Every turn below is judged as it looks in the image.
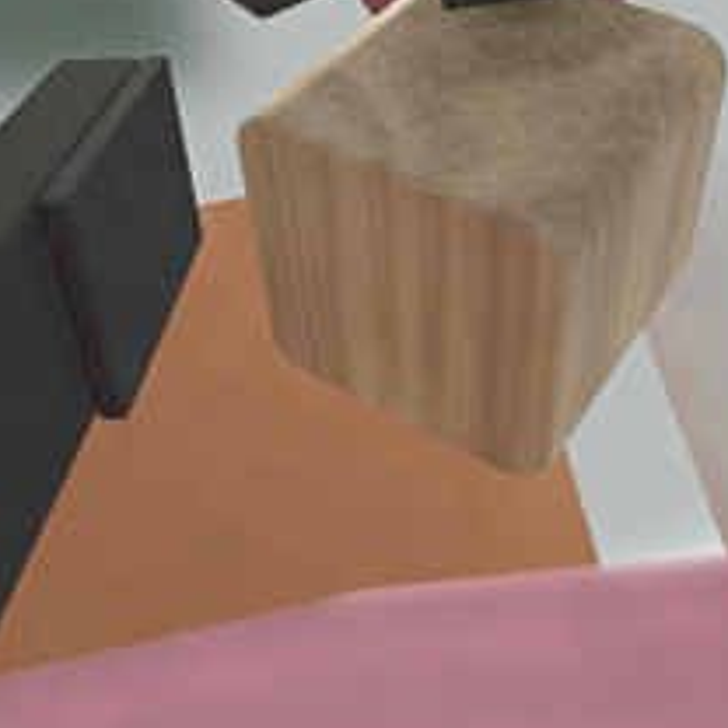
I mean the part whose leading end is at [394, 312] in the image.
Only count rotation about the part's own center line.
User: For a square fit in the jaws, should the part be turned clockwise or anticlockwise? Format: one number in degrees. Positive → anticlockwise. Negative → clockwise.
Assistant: 10
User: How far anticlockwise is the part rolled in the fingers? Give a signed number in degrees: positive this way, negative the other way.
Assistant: -10
